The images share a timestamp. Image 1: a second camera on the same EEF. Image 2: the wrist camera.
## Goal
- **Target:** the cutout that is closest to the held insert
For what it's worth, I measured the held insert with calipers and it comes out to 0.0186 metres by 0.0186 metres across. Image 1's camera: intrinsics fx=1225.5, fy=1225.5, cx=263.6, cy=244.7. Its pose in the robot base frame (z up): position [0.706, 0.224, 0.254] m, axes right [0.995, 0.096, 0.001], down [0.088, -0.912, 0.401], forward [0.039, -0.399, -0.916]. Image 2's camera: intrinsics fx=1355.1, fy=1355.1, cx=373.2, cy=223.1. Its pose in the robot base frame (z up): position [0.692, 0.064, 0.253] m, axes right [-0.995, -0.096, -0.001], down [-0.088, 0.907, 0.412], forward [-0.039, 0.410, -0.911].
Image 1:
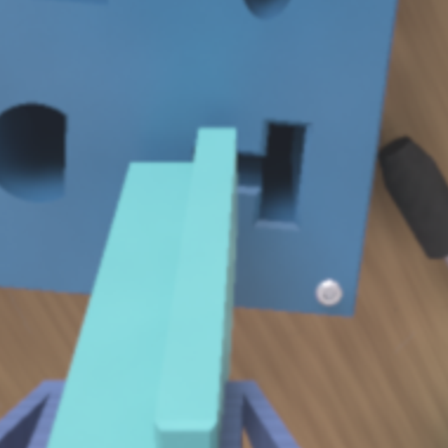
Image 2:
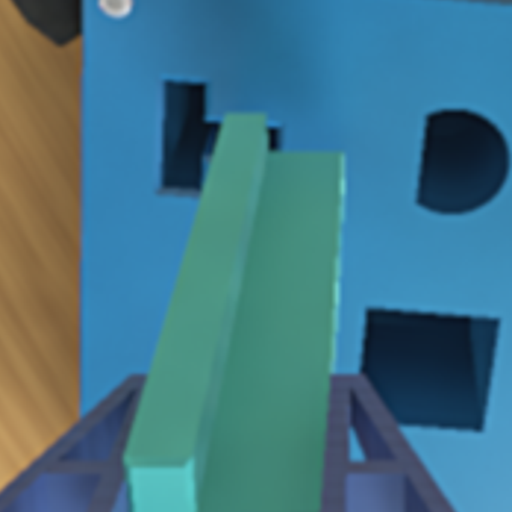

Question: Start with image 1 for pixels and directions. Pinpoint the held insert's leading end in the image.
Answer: (184,176)

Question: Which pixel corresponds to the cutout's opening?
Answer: (249,172)

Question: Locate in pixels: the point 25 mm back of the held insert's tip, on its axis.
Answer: (174,231)

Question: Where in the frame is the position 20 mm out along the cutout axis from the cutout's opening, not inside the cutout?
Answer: (247,213)

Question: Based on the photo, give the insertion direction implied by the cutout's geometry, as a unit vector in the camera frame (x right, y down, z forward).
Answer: [0.00, -0.40, 0.92]

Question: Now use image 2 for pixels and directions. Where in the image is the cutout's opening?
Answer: (219,141)

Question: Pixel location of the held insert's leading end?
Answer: (286,166)

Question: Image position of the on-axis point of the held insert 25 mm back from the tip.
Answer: (276,230)

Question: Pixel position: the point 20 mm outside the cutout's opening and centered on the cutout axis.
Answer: (205,188)

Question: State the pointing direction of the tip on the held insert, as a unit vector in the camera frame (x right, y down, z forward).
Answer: [0.00, -0.41, 0.91]

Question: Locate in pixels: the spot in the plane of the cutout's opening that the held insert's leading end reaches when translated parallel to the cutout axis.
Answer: (288,151)

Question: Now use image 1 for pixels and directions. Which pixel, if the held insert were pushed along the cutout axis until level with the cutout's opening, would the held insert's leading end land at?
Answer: (186,164)

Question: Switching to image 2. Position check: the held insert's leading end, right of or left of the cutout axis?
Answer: right

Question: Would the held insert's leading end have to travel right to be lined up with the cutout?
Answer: no

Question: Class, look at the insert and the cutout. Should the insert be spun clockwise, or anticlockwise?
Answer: clockwise

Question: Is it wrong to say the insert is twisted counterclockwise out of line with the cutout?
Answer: No
